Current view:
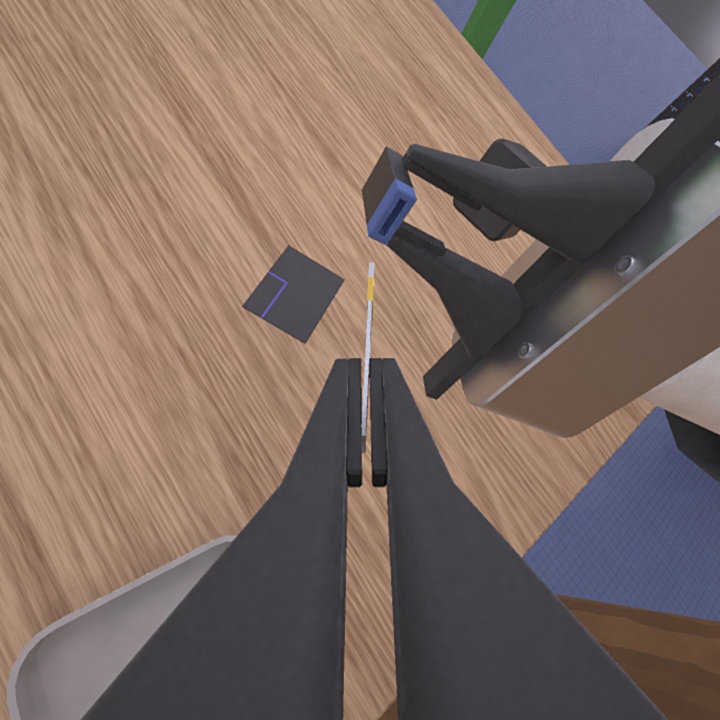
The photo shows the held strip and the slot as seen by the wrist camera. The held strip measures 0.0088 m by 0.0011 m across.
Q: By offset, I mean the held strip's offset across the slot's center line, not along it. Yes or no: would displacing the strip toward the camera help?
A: Yes
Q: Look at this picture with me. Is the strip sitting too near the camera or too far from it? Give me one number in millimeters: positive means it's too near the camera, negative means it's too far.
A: -5 mm
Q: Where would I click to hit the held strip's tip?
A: (371, 277)
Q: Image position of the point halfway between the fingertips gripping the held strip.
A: (365, 365)
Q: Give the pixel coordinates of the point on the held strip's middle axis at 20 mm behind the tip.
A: (367, 356)
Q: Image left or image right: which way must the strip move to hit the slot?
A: Image right
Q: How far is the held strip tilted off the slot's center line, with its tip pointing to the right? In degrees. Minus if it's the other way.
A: 9
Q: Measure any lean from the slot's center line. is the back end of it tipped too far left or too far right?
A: left
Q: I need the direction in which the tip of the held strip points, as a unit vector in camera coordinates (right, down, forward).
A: [0.05, -0.86, 0.51]
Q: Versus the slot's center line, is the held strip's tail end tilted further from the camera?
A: yes
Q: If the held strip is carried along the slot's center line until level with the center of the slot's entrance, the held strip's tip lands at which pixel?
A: (367, 245)
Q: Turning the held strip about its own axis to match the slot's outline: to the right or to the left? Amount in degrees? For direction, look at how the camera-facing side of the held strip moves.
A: 30 degrees right
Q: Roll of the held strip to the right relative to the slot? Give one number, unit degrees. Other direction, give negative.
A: -30
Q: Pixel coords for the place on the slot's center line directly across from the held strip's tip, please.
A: (399, 249)
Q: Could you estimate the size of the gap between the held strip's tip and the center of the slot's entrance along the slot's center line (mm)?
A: 12
